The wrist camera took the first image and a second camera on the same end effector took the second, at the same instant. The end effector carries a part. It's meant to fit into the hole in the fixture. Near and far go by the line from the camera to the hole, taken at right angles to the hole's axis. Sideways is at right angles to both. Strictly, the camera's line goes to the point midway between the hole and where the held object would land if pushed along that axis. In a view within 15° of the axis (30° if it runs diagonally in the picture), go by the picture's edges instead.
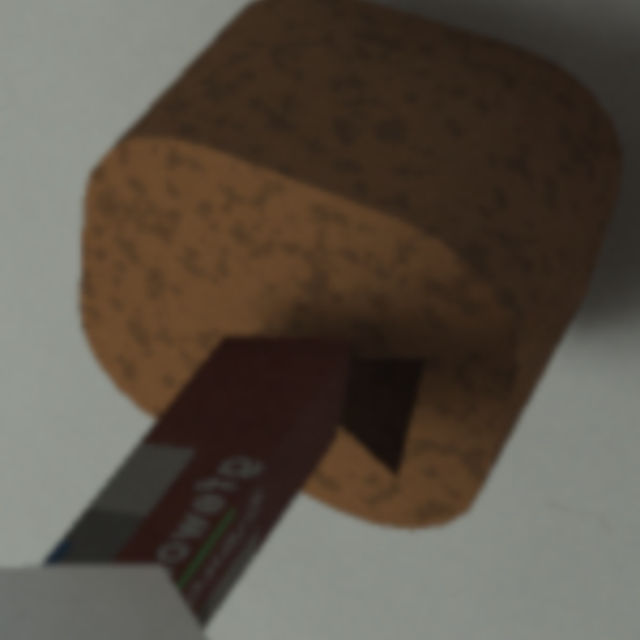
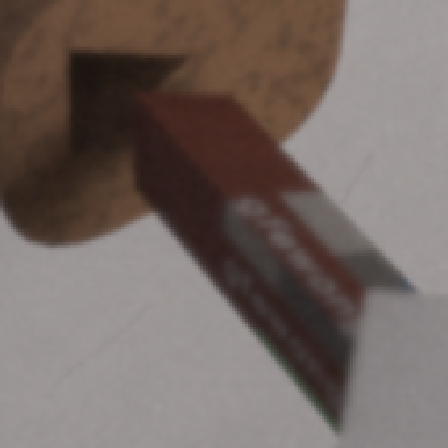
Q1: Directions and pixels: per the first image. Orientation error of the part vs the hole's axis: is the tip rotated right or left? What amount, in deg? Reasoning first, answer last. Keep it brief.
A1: Tip at [303, 371]
10 mm back along its center line: [232, 467]
If it were straight, that would be at [238, 467]
The difference has a component of 4.1 px left
At about 16.41 px/mm, that's 4.1 / 16.41 = 0.2 mm
Its back end leans asin(0.2 / 10) = 1° that way, so its tip points right
=> right, 1°
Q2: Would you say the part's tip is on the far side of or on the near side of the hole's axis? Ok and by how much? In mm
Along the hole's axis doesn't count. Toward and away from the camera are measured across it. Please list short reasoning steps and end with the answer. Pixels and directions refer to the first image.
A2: The first image: tip at [303, 371], hole at [360, 399]
The second image: tip at [166, 125], hole at [110, 90]
Let g be the gap along the axis, d the offset away from the first image's camera, and s the offset to the right in the first image
s ≈ -4.0 mm
In the first image it looks 0.5 mm out along the axis: 0.75 g + 0.66 d + 0.02 s = 0.5
In the second image it looks 4.7 mm out along the axis: 0.8 g - 0.46 d - 0.38 s = 4.7
Solving: g = 2.7 mm, d = -2.2 mm
=> near side, 2.2 mm
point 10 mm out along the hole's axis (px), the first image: [299, 494]
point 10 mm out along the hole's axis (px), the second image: [180, 181]
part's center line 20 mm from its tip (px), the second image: [328, 308]
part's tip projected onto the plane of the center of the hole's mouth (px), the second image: [148, 102]
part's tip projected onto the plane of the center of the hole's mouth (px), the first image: [320, 348]
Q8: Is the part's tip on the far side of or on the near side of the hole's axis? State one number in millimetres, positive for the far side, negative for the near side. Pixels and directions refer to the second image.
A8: 4.2
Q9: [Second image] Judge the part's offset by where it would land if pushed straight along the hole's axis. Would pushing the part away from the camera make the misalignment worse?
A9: Yes
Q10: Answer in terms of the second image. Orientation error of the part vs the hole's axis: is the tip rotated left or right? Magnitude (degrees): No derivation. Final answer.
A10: left, 2°
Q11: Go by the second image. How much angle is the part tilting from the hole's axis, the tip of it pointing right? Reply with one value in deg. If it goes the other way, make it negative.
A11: -2
